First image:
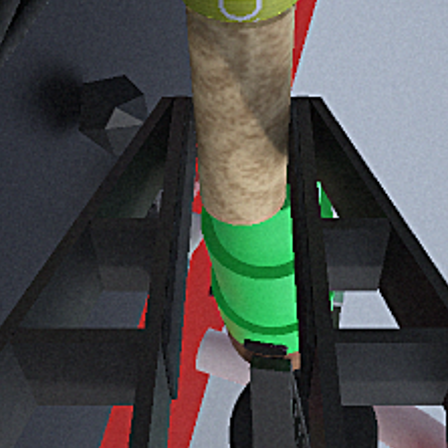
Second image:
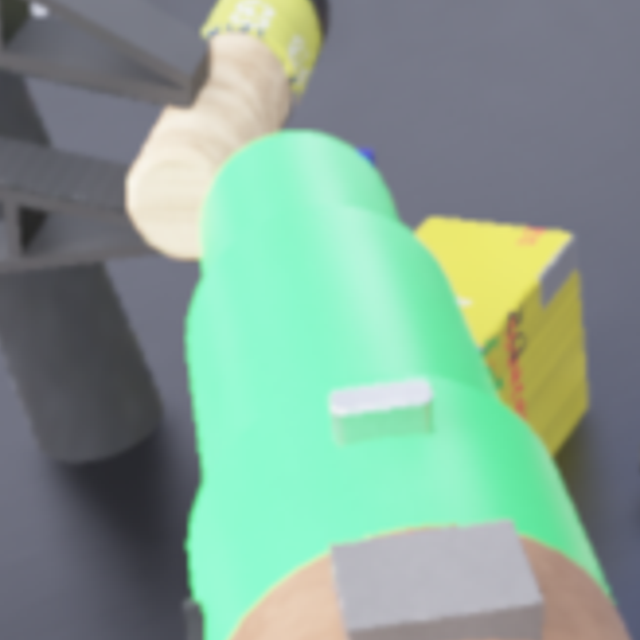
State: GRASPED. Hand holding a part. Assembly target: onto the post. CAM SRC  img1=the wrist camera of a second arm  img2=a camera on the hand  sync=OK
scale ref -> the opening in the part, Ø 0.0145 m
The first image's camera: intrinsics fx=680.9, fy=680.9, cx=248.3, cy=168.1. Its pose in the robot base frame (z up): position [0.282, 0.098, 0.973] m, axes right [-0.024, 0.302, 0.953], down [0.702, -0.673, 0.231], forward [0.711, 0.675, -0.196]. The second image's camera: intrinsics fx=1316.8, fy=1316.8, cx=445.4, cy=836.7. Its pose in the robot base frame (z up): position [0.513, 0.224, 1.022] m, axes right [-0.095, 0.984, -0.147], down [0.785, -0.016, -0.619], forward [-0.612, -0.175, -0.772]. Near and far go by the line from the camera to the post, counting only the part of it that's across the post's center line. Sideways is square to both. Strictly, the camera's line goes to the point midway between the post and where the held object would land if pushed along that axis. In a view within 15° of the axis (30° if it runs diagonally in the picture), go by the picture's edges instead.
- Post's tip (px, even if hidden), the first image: (242, 196)
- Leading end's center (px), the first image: (259, 158)
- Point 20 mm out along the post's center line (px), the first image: (243, 272)
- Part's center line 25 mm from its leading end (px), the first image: (266, 216)
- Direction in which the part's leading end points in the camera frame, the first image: [-0.07, -0.48, -0.87]
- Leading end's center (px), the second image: (298, 235)
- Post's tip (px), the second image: (182, 210)
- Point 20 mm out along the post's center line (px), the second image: (140, 295)
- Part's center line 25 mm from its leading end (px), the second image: (327, 344)
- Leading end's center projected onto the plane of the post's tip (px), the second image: (306, 212)
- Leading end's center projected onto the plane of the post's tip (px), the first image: (259, 134)
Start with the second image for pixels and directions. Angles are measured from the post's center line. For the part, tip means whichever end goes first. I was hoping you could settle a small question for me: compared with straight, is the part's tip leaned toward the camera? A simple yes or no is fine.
No
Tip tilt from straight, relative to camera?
9° away from the camera.
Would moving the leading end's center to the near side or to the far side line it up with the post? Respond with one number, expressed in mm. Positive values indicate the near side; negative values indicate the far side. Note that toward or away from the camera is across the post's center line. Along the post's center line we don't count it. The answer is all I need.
-7.5
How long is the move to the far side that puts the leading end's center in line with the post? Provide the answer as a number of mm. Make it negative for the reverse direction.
7.5
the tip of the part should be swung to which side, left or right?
right
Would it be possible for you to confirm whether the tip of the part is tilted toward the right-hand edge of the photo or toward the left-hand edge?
It is tilted toward the left-hand edge.
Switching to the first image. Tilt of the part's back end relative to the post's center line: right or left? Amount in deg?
4 degrees right
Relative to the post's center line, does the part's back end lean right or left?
Right
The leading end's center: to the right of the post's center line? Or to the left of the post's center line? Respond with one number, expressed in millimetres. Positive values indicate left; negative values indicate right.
-2.8
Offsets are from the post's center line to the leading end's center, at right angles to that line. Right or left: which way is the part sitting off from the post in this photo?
right
